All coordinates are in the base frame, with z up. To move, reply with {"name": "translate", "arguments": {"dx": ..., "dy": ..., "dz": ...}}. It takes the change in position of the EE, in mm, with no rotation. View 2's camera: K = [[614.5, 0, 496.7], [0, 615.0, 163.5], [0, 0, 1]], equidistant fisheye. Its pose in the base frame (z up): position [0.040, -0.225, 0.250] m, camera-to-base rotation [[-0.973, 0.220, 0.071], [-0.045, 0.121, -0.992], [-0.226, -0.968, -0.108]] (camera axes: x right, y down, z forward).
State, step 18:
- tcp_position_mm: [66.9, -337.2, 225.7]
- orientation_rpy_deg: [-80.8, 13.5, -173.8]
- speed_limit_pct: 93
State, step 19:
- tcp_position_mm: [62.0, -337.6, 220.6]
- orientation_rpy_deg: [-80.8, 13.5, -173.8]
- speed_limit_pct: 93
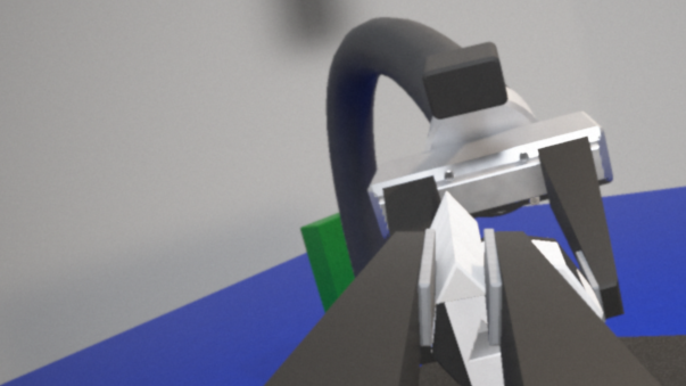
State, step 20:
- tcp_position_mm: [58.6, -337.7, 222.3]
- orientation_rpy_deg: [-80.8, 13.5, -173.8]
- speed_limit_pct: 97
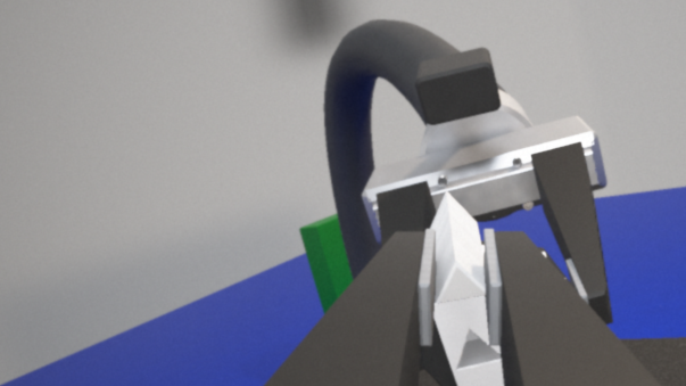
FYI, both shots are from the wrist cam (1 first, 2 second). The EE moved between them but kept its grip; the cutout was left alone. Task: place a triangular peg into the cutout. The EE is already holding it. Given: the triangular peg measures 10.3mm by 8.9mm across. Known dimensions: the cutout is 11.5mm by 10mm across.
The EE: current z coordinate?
222.3
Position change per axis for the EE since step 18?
[-8.3, -0.5, -3.4]
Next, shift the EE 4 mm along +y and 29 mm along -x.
{"name": "translate", "arguments": {"dx": -29.0, "dy": 4.0, "dz": 0.0}}
